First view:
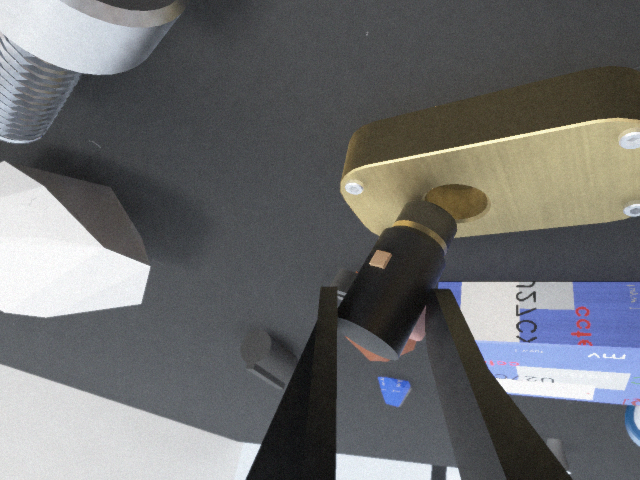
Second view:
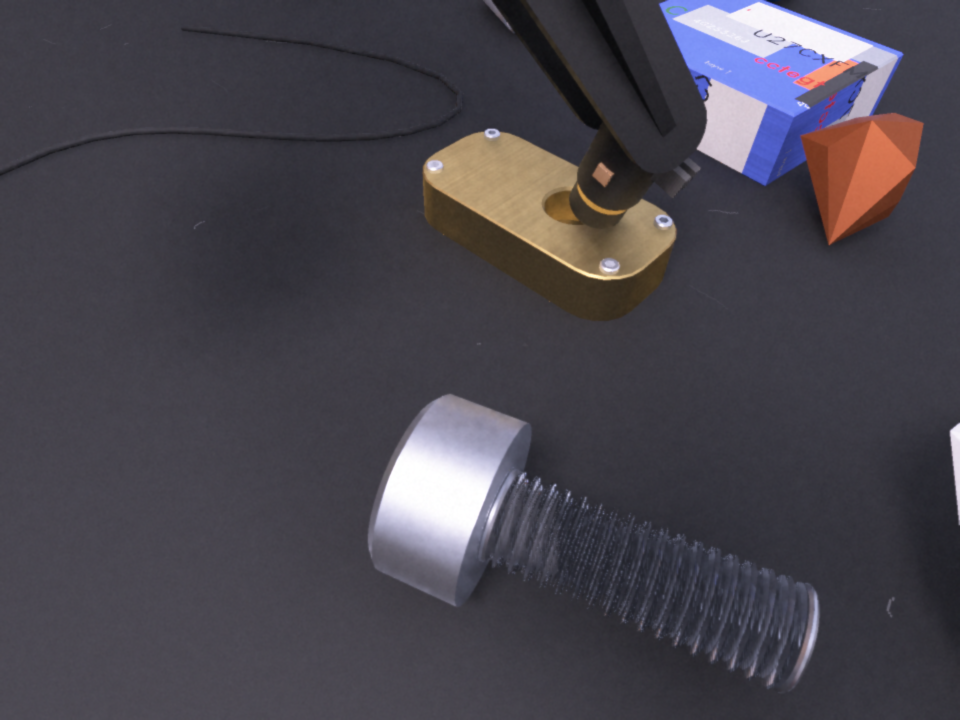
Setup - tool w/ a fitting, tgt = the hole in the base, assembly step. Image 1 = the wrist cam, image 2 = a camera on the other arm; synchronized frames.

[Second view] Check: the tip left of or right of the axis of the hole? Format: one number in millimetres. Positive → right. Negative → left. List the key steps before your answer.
Tip at (595, 206), hole at (573, 205)
Gap along the axis ≈ 2.4 mm
Pushed straight in, it lands at (593, 214)
Its miss has a component of 21.5 px right
Scale that way ≈ 4.14 px/mm
Offset = 21.5 / 4.14 = 5.2 mm
Final answer: 5.2
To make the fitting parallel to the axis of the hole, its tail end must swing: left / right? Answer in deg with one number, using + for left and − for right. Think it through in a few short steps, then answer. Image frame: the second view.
Tip at (595, 206)
10 mm back along its center line: (612, 179)
If it were straight, that would be at (602, 169)
The difference has a component of 11.3 px right
At about 4.47 px/mm, that's 11.3 / 4.47 = 2.5 mm
Its tail end leans asin(2.5 / 10) = 14° that way, so its tip points left
Final answer: 14
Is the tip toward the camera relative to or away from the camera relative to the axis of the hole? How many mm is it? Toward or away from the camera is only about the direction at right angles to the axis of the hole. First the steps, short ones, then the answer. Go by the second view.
The second view: tip at (595, 206), hole at (573, 205)
The first view: tip at (430, 217), hole at (455, 204)
Let g be the gap along the axis, d the offset away from the second view's camera, and s the offset to the right in the second view
s ≈ 5.2 mm
In the second view it looks 0.4 mm out along the axis: 0.82 g + 0.58 d - 0.01 s = 0.4
In the first view it looks -5.3 mm across the axis (right is positive): 0.75 d - 0.66 s = -5.3
Solving: g = 2.3 mm, d = -2.5 mm
Final answer: toward, 2.5 mm
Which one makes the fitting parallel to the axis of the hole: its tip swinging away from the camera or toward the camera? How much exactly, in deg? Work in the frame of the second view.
toward, 14°
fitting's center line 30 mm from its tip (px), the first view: (371, 325)
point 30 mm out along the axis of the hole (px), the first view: (447, 325)
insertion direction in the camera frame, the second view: [-0.02, 0.65, 0.76]
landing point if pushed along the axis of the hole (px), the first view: (431, 209)
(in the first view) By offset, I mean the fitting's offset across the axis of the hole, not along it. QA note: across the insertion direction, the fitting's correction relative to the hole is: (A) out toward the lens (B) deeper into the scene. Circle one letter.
A
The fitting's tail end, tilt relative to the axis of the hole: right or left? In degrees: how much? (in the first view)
left, 20°
